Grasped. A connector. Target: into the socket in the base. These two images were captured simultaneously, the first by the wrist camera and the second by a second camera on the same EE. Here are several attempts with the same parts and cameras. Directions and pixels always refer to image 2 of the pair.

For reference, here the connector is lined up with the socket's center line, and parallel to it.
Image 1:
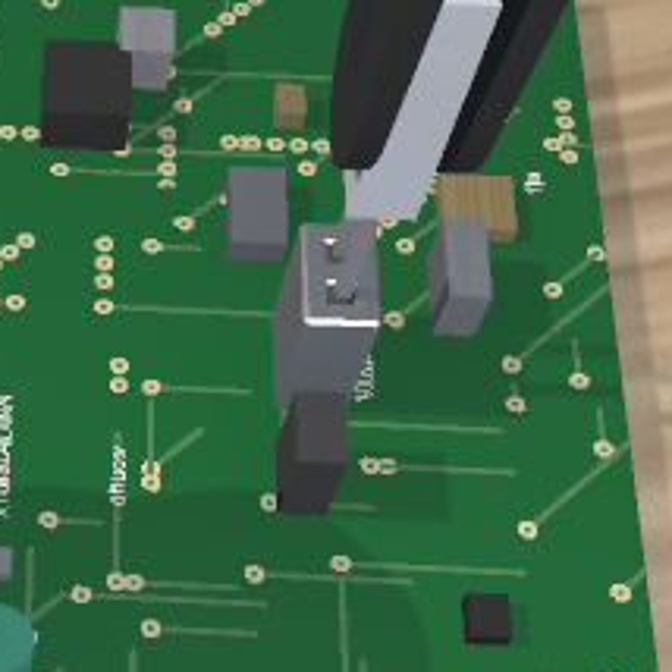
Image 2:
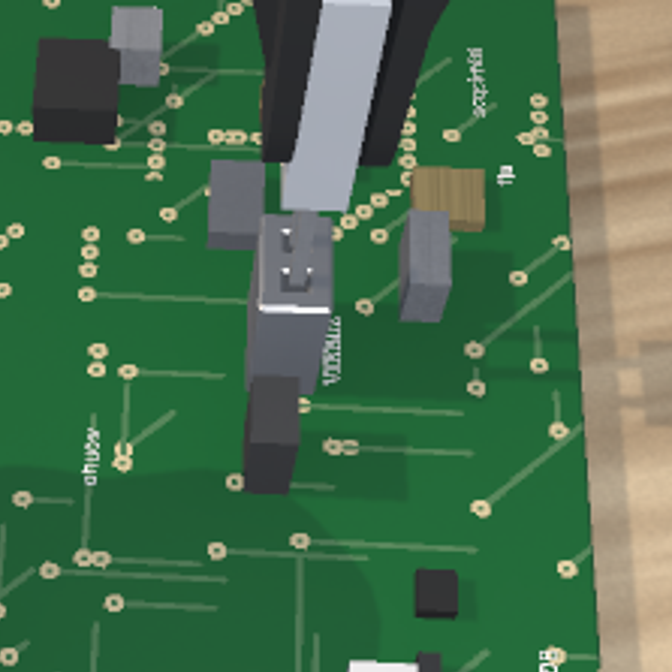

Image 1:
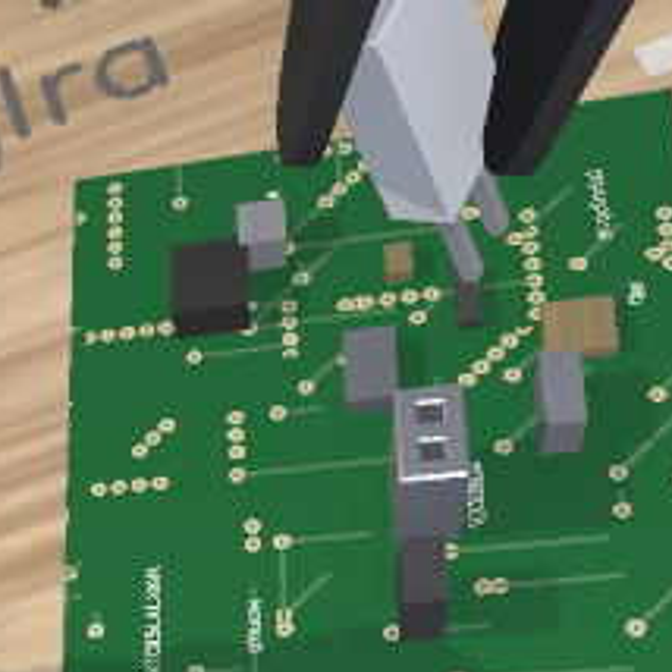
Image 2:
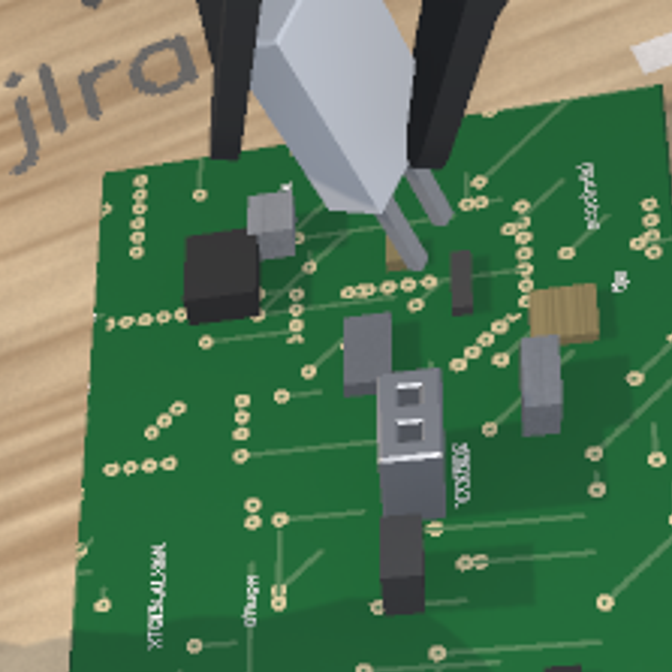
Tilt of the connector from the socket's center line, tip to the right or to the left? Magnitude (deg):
right, 20 deg
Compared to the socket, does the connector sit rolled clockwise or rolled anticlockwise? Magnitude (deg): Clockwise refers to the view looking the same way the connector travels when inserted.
clockwise, 31 deg
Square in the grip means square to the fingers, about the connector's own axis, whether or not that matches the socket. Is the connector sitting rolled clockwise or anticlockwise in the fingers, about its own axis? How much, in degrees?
clockwise, 31 deg
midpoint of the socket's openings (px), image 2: (409, 412)

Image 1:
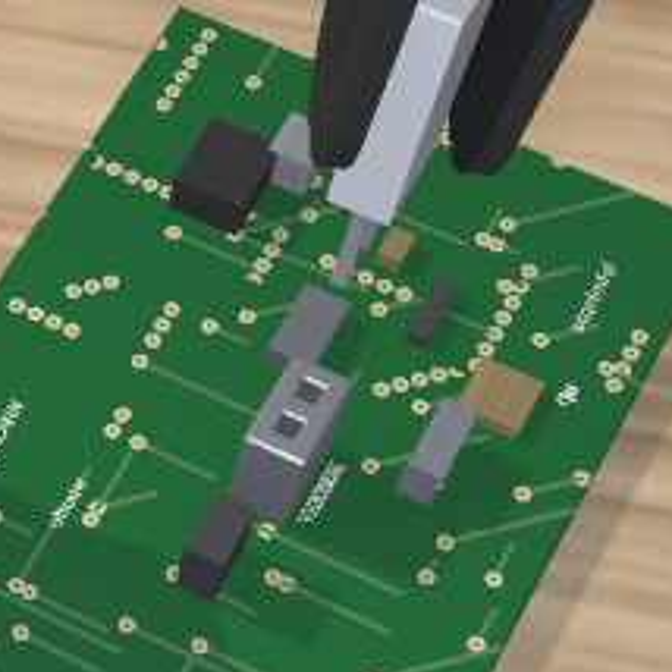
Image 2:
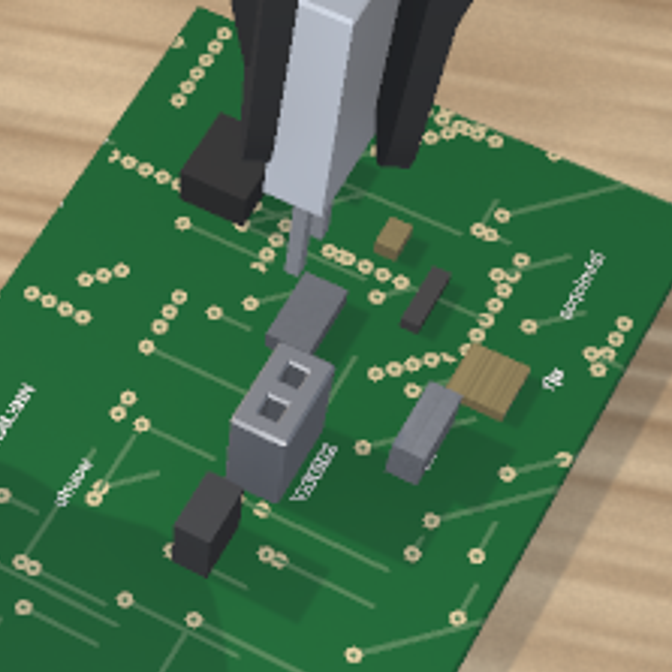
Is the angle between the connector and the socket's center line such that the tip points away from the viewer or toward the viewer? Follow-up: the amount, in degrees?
0 deg
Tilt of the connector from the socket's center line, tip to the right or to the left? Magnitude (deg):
0 deg
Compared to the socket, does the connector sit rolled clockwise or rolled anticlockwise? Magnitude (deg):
0 deg
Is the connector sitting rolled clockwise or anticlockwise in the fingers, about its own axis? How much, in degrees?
clockwise, 27 deg
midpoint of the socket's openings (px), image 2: (283, 391)

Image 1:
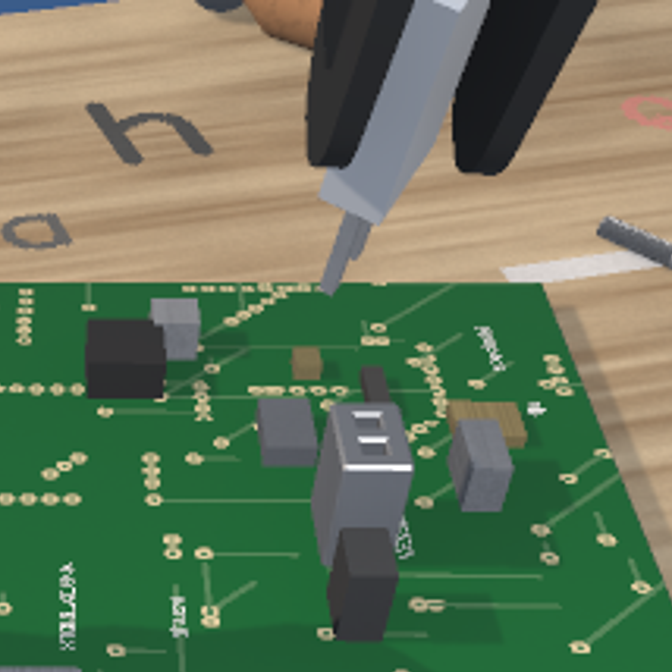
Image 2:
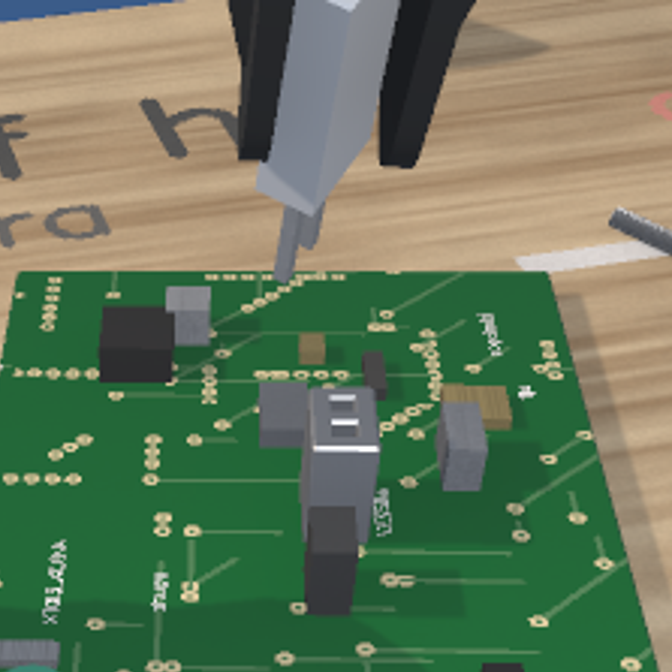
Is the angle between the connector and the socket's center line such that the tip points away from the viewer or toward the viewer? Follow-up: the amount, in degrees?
away, 19 deg
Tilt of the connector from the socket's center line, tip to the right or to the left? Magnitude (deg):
left, 5 deg
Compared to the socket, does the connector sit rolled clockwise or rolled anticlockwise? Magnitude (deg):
clockwise, 29 deg
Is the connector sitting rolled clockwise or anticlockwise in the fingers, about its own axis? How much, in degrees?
clockwise, 29 deg
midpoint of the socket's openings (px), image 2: (344, 415)

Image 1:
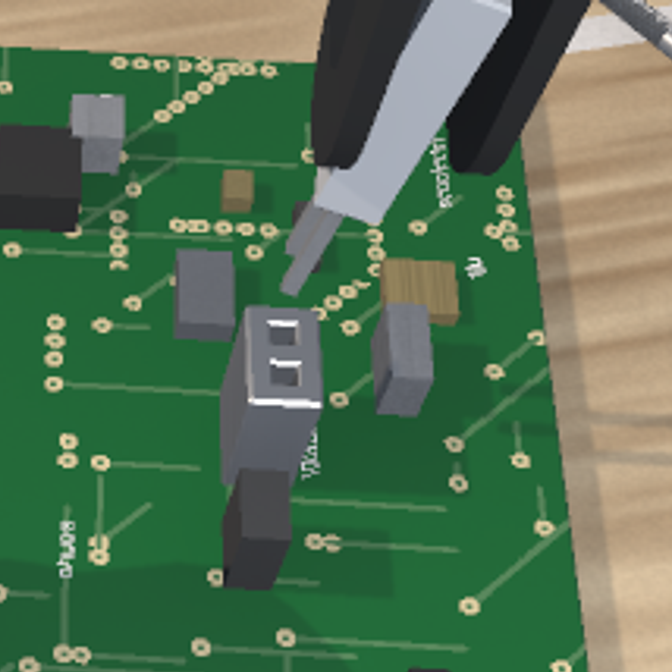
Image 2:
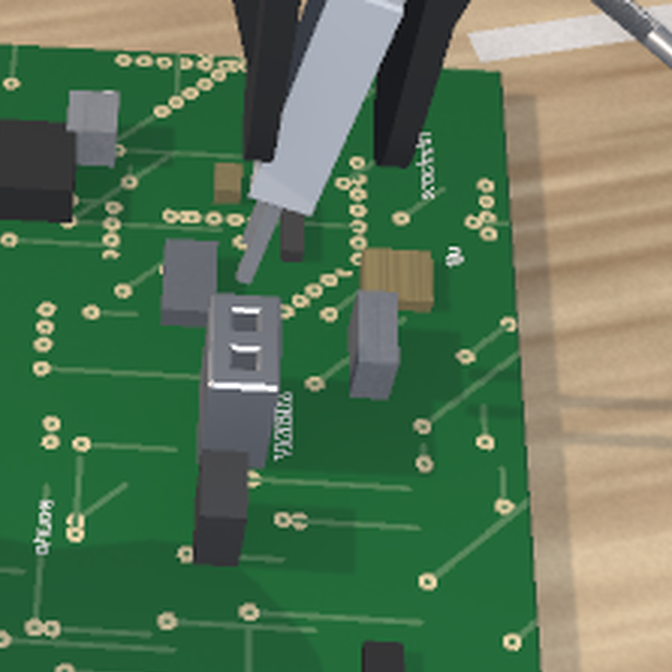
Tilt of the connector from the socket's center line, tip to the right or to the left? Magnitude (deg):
left, 11 deg
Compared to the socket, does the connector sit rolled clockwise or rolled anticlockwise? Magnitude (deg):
clockwise, 7 deg
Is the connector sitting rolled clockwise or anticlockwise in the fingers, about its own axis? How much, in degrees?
clockwise, 7 deg
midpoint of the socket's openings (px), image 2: (245, 338)
